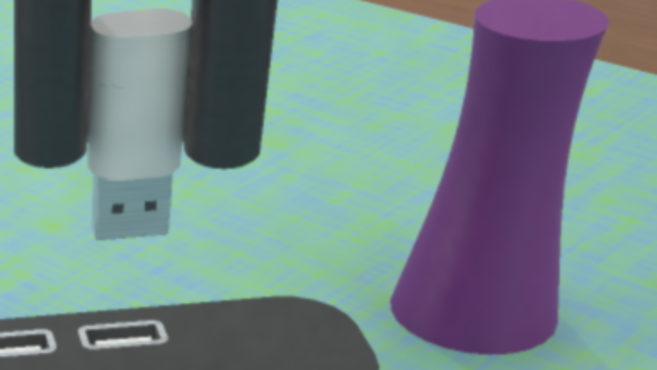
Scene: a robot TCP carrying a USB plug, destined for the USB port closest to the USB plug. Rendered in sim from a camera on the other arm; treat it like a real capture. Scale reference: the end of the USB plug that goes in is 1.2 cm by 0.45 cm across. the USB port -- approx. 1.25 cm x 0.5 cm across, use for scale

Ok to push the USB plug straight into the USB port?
Yes. It's lined up and straight, so guide it straight in.

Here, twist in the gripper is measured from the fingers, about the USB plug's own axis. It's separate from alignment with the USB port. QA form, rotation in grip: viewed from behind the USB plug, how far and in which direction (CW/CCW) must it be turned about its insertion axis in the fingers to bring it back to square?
11° CW

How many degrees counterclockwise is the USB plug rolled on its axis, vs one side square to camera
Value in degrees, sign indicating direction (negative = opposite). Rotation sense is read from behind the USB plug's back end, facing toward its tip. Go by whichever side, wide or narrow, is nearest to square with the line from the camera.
13

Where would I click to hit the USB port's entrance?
(122, 334)

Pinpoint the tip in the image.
(129, 231)

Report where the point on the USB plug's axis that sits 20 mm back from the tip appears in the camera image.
(135, 118)

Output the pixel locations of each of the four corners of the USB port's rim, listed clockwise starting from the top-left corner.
(84, 329), (155, 324), (161, 339), (89, 345)

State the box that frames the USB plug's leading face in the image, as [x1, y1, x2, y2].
[90, 222, 168, 241]

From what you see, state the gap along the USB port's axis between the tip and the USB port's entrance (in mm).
20

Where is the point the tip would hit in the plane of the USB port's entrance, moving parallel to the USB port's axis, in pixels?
(123, 335)
